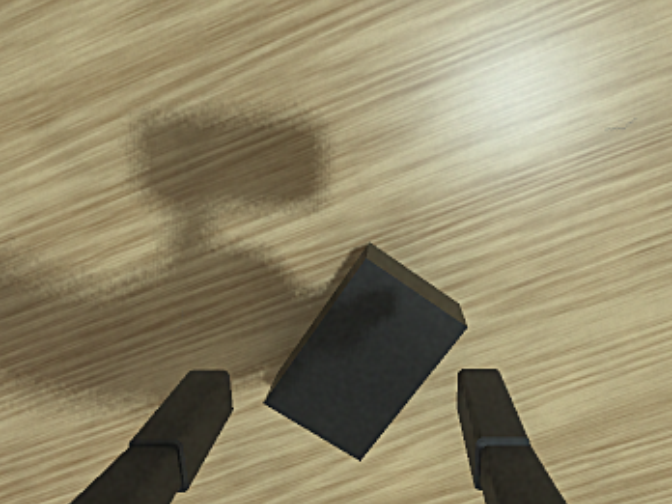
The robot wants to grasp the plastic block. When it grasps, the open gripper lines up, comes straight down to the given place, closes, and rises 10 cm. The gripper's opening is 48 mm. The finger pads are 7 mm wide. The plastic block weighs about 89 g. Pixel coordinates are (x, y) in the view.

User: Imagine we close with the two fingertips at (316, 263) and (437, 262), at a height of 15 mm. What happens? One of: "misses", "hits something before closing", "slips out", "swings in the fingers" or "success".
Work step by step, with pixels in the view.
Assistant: Way in: clear.
The fingers overlap it by 14 mm from their tips.
They meet a corner or a slope.
That's too steep for friction to hold.
Answer: slips out
